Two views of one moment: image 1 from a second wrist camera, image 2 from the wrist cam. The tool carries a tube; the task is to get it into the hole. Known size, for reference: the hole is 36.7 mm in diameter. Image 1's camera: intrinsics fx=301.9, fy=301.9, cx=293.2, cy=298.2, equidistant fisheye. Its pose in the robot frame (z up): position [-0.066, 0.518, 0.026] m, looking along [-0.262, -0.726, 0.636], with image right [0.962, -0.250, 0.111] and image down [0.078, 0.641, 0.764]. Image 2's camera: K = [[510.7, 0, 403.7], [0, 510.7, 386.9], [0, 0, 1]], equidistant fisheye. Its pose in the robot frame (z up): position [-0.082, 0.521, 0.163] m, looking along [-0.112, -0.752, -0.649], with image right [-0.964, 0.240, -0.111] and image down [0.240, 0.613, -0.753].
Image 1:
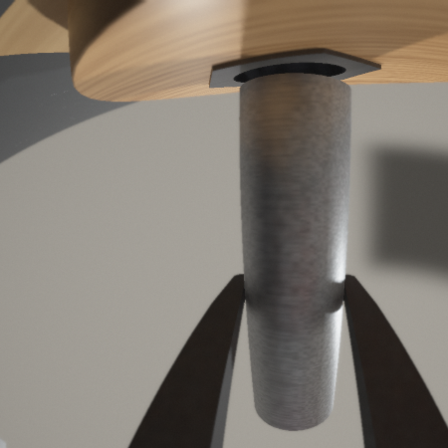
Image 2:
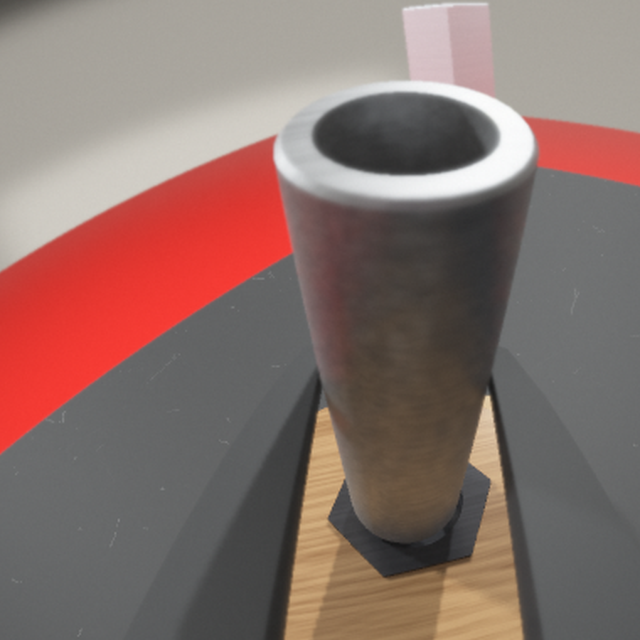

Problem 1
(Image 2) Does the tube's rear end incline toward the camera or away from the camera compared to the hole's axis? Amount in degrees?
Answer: Toward, 9 degrees
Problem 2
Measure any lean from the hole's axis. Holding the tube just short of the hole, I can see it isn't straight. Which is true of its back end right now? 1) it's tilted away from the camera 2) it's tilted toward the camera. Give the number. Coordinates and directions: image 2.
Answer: 2
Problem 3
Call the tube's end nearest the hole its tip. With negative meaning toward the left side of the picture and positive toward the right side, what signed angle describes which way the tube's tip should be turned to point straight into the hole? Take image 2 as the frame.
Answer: +4°
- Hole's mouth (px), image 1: (289, 73)
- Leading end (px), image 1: (295, 89)
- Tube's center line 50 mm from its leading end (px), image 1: (294, 233)
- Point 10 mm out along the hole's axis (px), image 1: (292, 101)
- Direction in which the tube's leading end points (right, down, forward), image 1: [0.00, -0.91, -0.41]
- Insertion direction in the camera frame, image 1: [-0.08, -0.84, -0.54]
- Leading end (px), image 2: (404, 491)
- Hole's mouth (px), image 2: (410, 499)
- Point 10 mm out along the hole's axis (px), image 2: (407, 485)
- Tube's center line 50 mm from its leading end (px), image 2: (405, 417)
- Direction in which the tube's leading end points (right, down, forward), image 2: [0.00, 0.55, 0.83]
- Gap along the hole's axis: 5.8 mm
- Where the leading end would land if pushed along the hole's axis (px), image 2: (406, 499)
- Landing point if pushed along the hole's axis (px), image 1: (293, 73)
